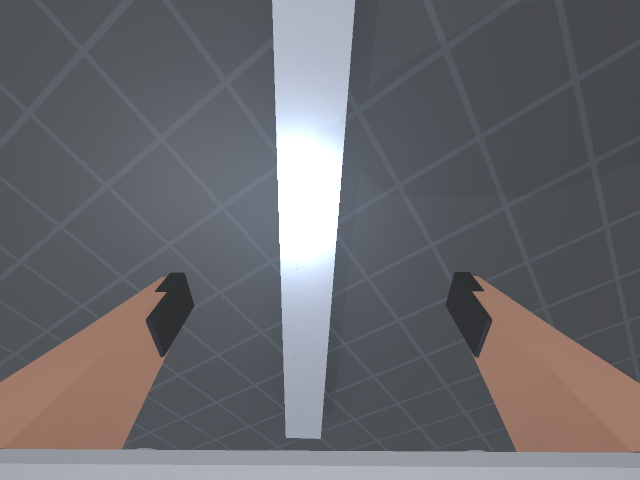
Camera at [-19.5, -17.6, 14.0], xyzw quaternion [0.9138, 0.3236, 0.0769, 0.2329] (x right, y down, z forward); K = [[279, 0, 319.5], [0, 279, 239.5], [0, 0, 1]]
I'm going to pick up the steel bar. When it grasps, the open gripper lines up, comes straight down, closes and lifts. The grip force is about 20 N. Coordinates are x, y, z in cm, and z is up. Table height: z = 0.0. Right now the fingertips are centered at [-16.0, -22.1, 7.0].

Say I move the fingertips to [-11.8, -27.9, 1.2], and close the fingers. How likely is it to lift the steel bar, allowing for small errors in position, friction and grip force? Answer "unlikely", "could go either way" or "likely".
could go either way

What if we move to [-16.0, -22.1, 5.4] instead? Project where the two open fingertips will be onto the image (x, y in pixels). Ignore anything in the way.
[207, 263] and [432, 262]

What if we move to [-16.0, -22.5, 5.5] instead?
[203, 272] and [424, 272]
